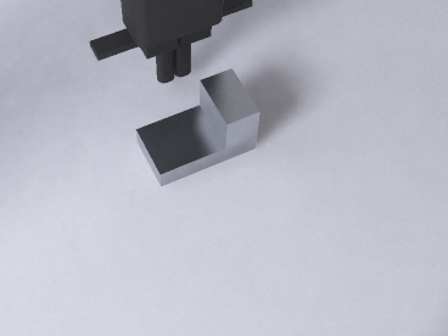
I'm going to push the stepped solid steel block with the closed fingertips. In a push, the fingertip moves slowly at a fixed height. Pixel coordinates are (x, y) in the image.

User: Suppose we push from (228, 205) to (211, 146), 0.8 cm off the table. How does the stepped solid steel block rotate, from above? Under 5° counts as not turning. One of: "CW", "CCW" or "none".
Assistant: none
